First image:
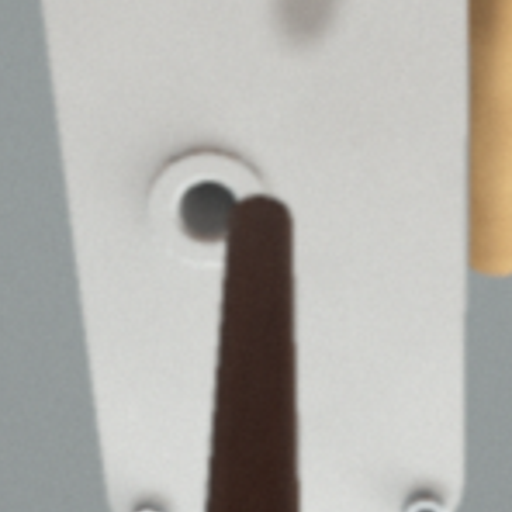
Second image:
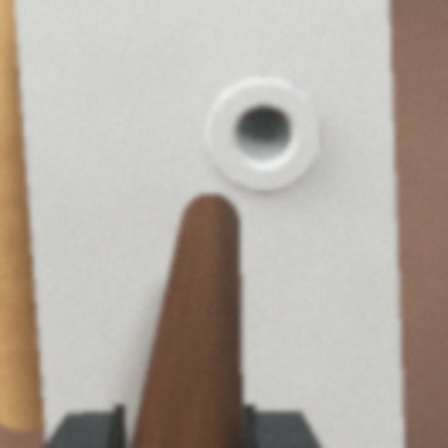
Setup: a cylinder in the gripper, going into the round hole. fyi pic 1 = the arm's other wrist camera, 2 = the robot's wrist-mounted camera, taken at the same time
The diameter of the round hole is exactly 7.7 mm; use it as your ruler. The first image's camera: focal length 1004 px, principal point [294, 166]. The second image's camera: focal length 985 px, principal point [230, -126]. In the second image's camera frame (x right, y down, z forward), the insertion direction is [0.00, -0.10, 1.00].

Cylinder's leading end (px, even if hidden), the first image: [260, 218]
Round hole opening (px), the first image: [208, 210]
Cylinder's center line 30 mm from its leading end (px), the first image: [255, 416]
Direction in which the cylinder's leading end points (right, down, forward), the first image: [-0.01, -0.51, 0.86]
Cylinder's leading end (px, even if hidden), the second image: [210, 222]
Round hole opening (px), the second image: [263, 136]
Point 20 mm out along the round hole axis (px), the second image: [269, 200]
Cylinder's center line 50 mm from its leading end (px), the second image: [191, 410]
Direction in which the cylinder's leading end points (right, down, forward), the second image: [0.01, 0.09, 1.00]
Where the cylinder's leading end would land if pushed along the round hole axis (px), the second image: [212, 173]
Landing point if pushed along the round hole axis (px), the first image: [262, 172]
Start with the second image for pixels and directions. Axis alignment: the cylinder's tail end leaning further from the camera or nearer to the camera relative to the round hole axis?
Nearer
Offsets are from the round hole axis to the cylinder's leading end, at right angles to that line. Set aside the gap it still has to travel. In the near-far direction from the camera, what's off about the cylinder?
It's too far from the camera.
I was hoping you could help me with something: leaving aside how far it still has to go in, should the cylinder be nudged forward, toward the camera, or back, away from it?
forward
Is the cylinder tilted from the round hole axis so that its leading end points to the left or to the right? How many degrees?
0°
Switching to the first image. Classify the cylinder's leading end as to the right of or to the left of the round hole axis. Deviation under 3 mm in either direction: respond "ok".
Right
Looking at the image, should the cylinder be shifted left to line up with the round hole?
Yes
